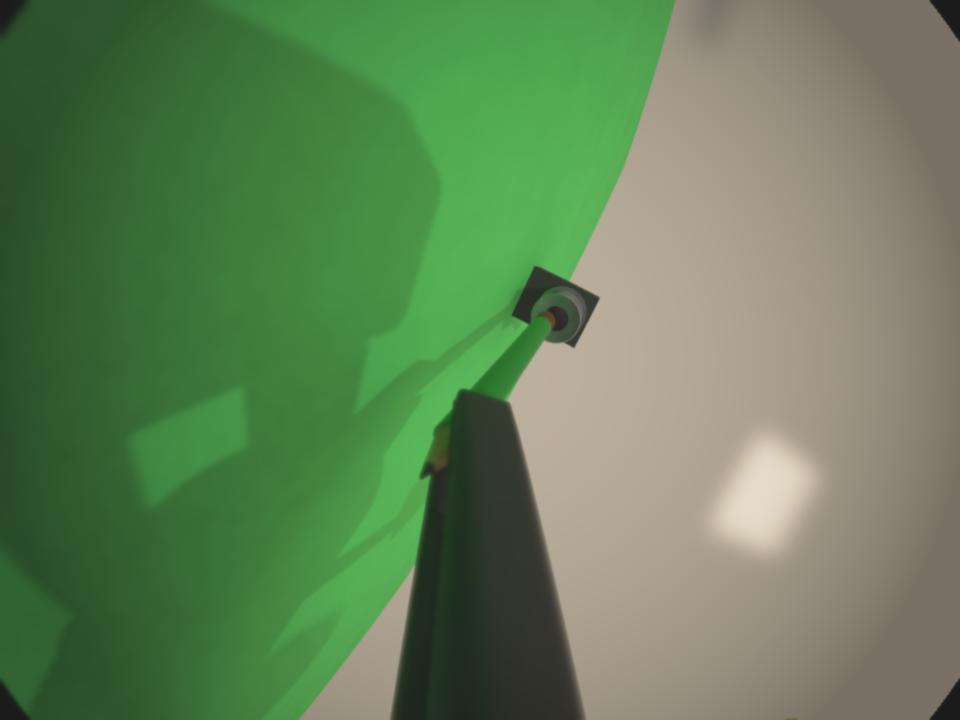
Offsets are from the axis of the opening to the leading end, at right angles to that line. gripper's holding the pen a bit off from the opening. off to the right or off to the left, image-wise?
to the left

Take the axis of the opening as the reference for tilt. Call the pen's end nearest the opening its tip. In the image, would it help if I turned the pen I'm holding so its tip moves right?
No

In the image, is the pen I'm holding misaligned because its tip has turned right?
Yes

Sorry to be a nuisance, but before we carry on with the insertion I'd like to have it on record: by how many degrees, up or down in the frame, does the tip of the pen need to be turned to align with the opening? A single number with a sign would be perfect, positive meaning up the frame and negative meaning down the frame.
-7°

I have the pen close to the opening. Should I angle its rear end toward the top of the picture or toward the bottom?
Top
